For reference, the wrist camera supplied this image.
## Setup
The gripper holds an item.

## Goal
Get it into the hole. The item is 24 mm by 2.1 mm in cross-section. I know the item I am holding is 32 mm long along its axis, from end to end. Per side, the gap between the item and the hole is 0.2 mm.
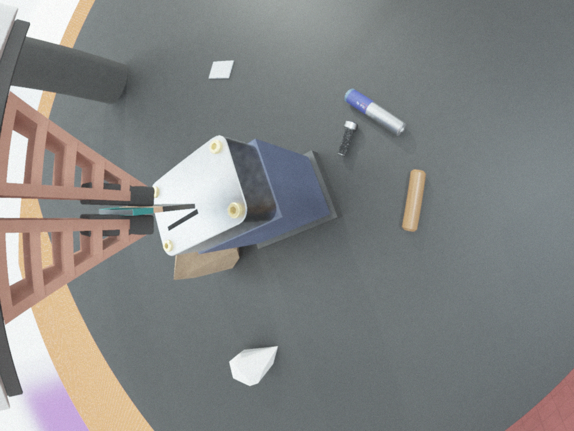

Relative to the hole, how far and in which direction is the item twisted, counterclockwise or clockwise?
It's twisted 22° clockwise.

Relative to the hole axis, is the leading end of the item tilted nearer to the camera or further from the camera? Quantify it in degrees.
further, 5°

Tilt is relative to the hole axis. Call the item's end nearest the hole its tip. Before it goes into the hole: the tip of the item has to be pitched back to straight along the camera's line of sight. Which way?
Toward the lens

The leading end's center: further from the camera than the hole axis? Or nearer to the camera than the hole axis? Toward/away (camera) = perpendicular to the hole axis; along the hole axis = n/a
nearer

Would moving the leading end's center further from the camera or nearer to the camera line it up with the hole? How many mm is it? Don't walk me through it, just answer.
further, 7.3 mm

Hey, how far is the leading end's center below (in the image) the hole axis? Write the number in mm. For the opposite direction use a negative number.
-6.7

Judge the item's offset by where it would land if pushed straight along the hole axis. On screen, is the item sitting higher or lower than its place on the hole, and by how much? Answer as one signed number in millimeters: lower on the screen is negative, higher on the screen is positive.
+6.7 mm

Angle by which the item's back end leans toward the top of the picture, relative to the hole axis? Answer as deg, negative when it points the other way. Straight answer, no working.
-4
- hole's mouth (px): (181, 220)
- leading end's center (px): (175, 206)
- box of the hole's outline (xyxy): [167, 208, 198, 231]
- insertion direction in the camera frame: [0.48, -0.03, 0.87]
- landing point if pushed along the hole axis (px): (191, 205)
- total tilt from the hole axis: 6°
